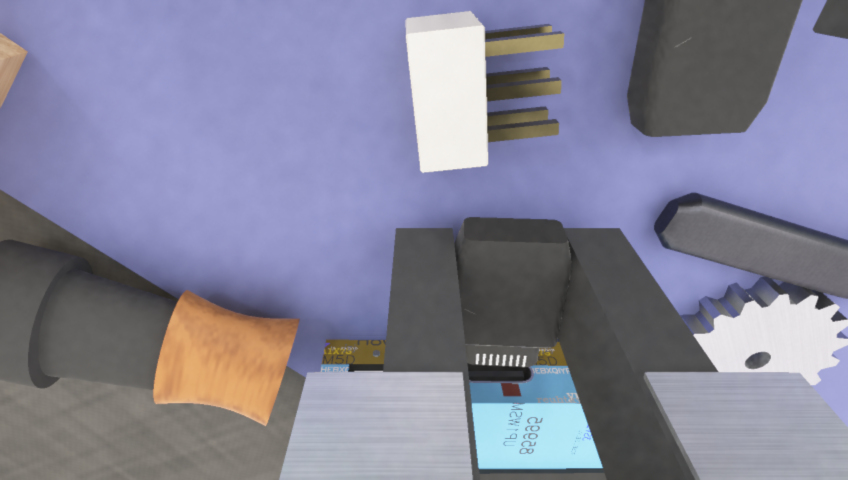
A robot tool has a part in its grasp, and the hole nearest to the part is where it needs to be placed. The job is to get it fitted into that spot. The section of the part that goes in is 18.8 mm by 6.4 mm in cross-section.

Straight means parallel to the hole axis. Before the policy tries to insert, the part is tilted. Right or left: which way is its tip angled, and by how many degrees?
Right, 2 degrees

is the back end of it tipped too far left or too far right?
left

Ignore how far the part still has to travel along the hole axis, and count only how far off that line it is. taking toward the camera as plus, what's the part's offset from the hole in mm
+4 mm

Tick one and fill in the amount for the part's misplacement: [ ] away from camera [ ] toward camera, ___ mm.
Toward camera, 4 mm

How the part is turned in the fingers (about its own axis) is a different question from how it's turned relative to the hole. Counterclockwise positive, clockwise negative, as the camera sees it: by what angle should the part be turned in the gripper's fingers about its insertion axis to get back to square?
3°

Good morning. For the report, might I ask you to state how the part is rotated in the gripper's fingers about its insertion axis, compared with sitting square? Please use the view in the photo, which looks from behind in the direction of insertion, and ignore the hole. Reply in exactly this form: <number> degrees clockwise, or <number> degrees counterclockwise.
3 degrees clockwise

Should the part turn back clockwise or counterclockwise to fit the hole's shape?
counterclockwise

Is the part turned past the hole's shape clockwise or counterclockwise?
clockwise

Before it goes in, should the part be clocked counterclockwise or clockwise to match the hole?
counterclockwise
